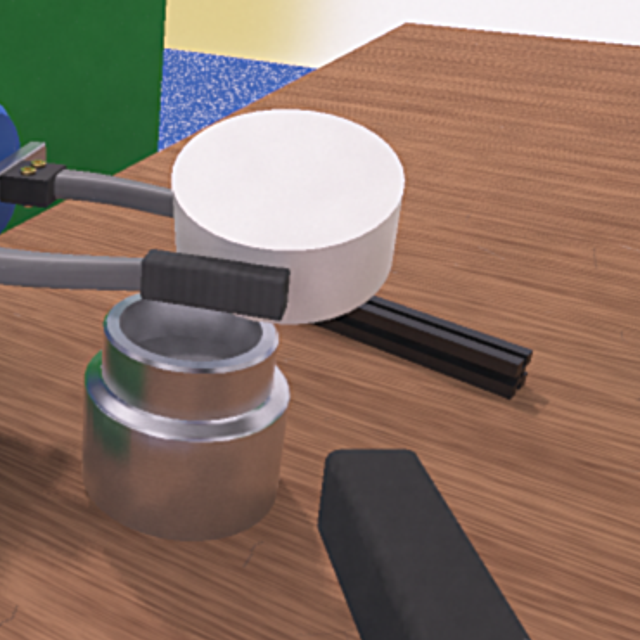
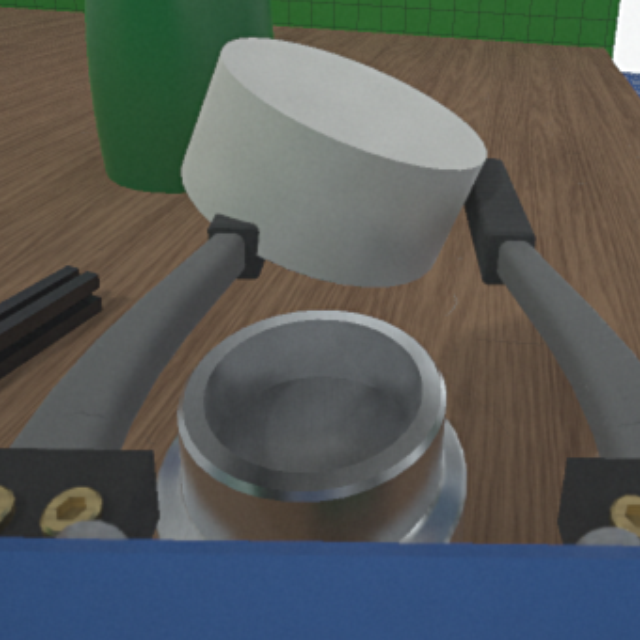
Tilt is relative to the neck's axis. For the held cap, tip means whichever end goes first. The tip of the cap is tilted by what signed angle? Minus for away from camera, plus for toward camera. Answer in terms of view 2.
-3°
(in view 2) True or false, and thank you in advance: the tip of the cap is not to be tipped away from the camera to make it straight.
True
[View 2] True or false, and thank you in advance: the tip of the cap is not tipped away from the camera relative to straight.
False
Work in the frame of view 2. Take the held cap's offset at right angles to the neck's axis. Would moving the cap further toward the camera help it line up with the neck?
Yes
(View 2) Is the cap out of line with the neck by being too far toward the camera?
No
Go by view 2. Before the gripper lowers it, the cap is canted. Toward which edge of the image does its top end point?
Right
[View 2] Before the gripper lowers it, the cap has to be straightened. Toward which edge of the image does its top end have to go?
Left
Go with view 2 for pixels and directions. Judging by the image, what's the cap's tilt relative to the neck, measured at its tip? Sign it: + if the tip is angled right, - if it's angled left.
-20°
